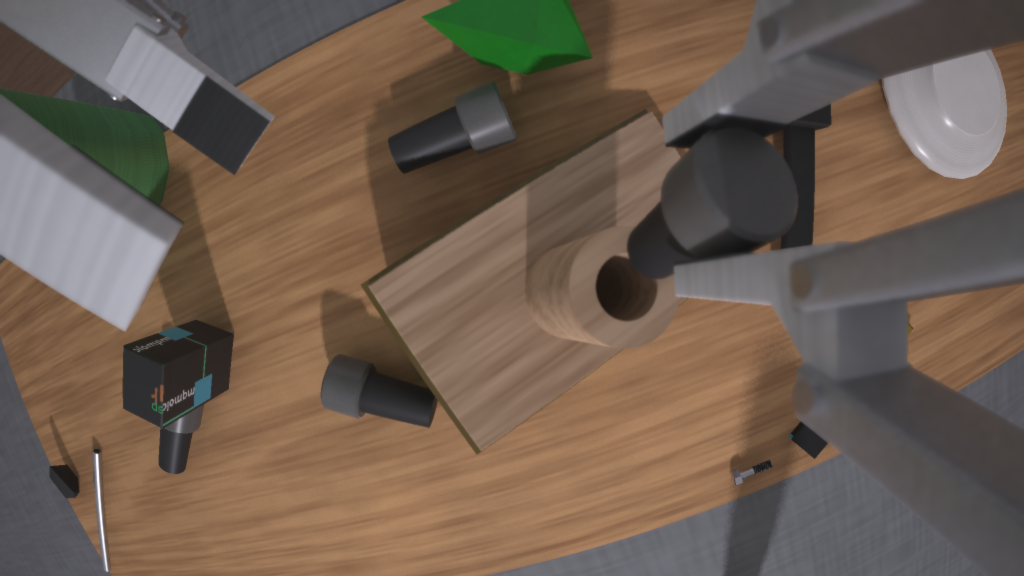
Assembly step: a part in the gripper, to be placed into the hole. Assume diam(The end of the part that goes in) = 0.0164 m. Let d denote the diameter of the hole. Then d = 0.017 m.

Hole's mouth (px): (627, 287)
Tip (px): (654, 250)
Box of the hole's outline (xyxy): [595, 253, 657, 321]
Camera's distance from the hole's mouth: 13.3 cm
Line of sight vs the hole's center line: 25°
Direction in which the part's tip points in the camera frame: [-0.18, 0.24, 0.96]
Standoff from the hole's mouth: 0.0039 m
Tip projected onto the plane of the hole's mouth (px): (647, 251)
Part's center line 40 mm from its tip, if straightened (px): (754, 228)
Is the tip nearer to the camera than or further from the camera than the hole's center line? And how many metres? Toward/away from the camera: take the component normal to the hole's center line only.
Further, 0.0070 m
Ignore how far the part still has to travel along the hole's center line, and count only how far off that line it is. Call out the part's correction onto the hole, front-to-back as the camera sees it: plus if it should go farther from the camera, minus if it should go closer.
-7.0 mm
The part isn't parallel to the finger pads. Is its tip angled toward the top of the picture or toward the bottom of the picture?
Down
